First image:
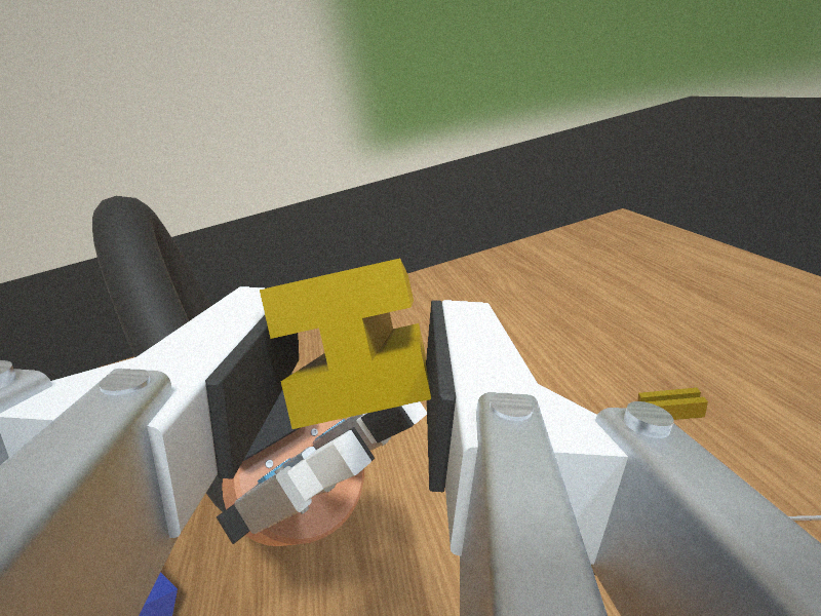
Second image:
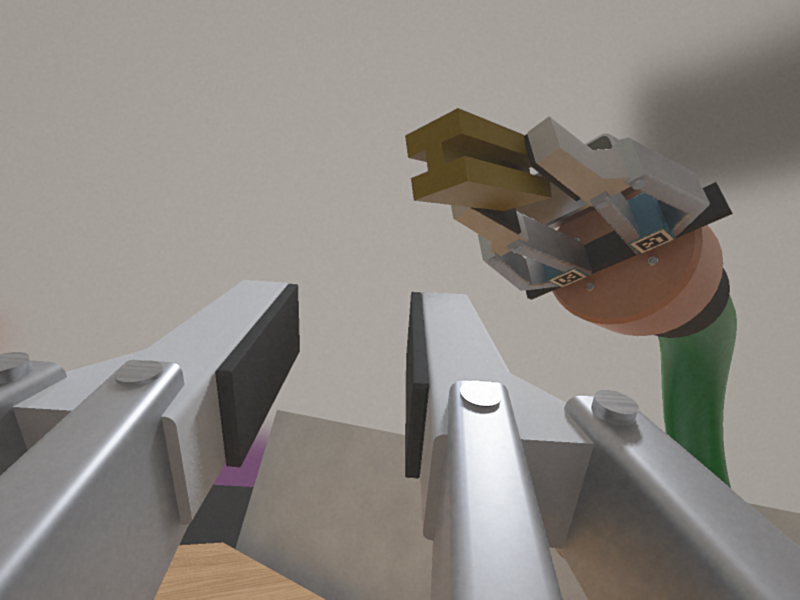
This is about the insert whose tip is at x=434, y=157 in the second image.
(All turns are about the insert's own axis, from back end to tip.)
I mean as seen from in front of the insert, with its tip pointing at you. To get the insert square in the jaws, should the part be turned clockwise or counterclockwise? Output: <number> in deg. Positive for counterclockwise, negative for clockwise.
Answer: 16
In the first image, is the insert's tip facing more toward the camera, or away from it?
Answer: away
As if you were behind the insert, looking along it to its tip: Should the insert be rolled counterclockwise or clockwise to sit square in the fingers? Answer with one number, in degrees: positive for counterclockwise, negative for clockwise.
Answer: -16
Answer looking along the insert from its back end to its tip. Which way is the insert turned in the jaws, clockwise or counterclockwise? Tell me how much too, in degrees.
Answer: counterclockwise, 16°
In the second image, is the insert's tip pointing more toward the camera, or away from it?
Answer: toward
